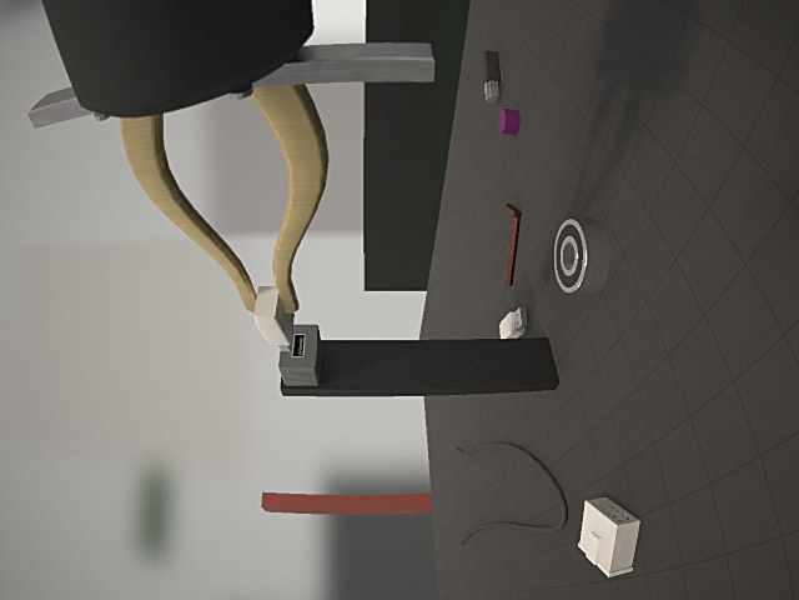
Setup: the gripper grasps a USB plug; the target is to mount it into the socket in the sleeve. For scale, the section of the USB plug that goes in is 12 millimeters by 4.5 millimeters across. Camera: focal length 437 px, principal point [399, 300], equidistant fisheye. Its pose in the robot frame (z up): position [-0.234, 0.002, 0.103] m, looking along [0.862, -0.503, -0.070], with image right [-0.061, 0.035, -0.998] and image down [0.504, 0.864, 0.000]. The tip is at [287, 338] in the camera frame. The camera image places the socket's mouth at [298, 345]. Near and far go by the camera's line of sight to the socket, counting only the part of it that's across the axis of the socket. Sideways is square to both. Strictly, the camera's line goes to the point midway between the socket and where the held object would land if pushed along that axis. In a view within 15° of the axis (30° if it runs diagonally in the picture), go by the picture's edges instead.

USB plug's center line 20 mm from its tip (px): [278, 322]
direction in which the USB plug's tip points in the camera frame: [-0.04, 0.42, 0.91]
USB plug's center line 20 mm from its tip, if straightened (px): [280, 312]
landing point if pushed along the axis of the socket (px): [293, 360]
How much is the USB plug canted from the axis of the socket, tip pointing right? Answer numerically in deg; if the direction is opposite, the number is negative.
5
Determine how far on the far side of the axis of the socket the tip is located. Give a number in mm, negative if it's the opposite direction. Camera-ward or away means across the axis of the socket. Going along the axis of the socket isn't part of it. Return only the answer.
-7.4
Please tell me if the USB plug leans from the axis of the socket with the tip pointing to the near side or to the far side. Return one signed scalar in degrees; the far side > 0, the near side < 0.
12
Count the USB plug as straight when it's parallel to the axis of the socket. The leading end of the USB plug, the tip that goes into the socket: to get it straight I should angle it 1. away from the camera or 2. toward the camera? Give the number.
2
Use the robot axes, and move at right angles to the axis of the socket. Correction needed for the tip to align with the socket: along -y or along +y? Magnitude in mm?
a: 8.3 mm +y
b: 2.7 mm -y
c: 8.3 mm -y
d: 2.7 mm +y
c
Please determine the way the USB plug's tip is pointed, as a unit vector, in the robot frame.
[1.00, -0.10, -0.02]
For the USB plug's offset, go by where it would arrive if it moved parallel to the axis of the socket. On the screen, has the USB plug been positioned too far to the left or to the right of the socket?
It has been positioned too far to the left.
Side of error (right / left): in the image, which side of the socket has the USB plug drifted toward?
Left
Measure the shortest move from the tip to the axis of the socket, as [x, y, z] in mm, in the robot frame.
[1.1, -8.3, -1.6]
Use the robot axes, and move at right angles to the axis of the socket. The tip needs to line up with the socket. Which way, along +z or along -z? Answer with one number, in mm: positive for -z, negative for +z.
1.6
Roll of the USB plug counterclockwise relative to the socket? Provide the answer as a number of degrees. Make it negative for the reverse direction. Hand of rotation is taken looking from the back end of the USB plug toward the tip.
-3
